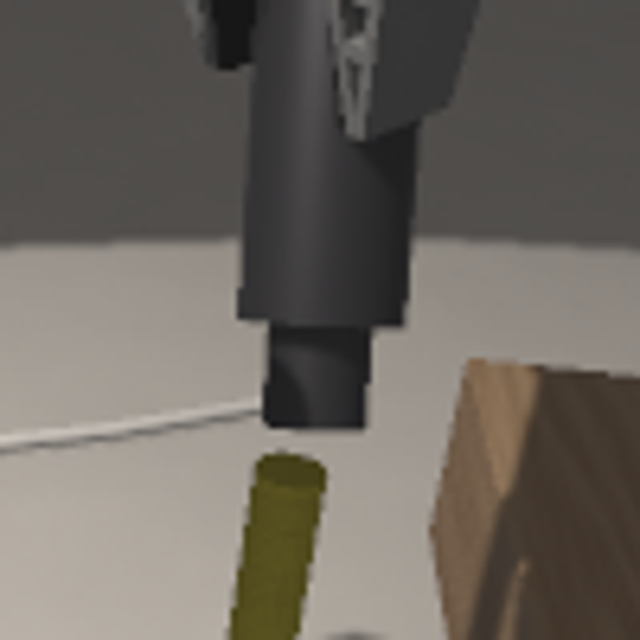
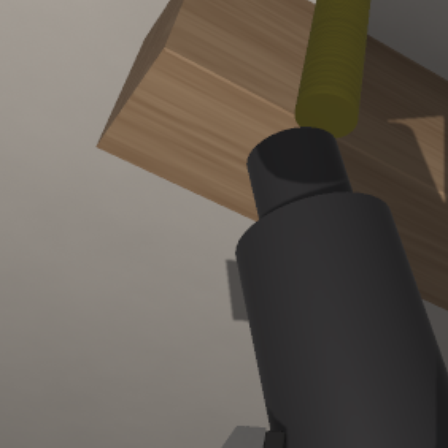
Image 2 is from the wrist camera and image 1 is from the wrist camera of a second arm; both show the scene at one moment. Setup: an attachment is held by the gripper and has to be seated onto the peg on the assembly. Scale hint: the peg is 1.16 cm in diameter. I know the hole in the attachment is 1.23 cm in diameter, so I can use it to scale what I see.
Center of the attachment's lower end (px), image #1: (313, 427)
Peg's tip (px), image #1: (291, 470)
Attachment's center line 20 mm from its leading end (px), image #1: (322, 297)
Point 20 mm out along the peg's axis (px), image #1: (310, 357)
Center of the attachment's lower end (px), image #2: (292, 154)
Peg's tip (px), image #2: (326, 116)
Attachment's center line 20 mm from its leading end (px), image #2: (321, 260)
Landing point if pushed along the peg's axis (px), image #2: (300, 111)
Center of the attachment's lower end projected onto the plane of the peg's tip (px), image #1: (303, 485)
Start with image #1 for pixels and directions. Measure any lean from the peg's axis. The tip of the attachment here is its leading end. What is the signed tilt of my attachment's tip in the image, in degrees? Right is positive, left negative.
6°
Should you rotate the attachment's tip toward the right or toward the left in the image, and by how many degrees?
Toward the left, 6°
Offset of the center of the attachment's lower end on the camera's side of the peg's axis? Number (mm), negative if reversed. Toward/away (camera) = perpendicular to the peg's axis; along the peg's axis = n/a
4
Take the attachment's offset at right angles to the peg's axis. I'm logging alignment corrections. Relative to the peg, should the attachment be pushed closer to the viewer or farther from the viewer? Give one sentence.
It should be pushed farther from the viewer.
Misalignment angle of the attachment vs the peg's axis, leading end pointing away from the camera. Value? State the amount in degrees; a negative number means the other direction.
-22
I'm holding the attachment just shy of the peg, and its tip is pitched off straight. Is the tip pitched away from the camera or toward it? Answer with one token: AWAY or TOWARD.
TOWARD
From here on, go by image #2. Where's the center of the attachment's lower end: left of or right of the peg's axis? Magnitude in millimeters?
5 mm left
